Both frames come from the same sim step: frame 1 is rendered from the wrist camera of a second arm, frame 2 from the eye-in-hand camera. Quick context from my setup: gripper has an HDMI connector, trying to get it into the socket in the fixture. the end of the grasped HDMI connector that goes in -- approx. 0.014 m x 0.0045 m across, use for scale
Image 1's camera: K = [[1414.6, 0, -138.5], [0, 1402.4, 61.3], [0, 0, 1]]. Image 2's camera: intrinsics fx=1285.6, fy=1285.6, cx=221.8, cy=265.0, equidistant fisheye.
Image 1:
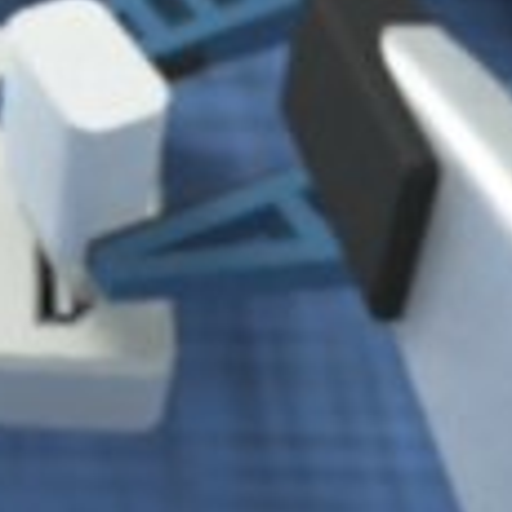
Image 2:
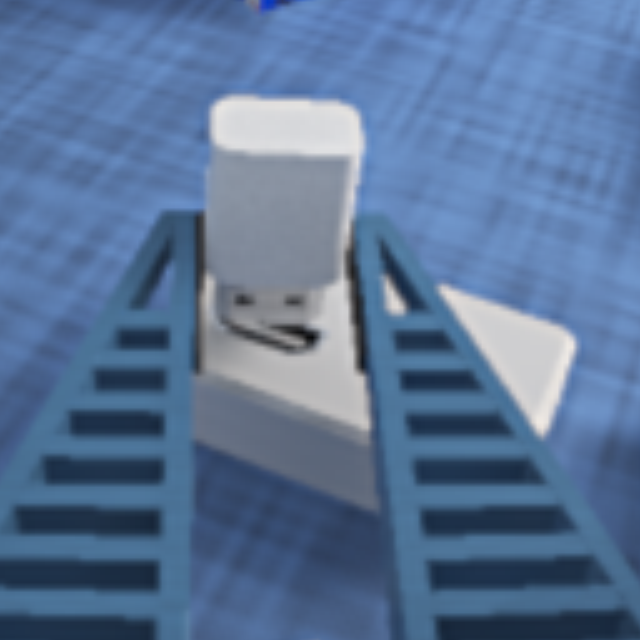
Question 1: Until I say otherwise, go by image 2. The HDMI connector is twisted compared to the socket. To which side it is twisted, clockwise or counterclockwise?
Counterclockwise
